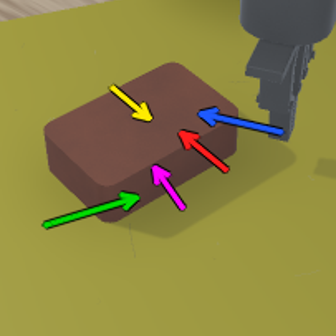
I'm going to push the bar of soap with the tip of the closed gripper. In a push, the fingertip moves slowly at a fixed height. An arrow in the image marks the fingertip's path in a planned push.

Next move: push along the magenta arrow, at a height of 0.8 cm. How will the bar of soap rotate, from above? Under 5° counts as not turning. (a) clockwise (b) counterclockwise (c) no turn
c
